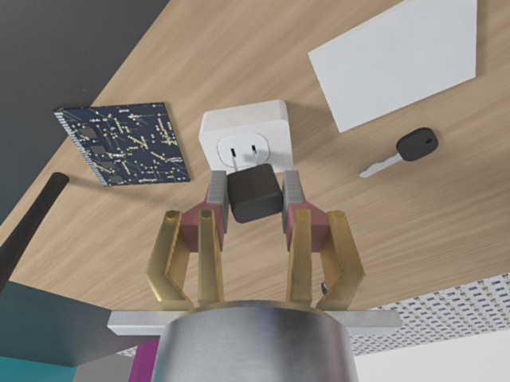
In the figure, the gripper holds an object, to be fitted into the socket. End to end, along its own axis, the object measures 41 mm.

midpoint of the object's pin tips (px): (244, 157)
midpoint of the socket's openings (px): (243, 151)
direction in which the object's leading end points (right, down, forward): [-0.21, -0.73, 0.65]
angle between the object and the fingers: 12.2°
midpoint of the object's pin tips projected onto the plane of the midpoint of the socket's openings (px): (244, 154)
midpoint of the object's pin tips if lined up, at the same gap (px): (243, 154)

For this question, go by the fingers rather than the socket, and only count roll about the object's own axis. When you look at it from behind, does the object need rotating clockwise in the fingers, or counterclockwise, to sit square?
clockwise

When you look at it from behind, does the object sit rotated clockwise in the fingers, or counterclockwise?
counterclockwise

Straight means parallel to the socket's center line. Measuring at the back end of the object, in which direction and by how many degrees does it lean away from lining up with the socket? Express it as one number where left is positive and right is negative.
-12.2°

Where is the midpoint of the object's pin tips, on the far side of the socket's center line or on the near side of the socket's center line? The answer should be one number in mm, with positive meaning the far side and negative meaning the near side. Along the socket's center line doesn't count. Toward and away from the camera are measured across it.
2.3
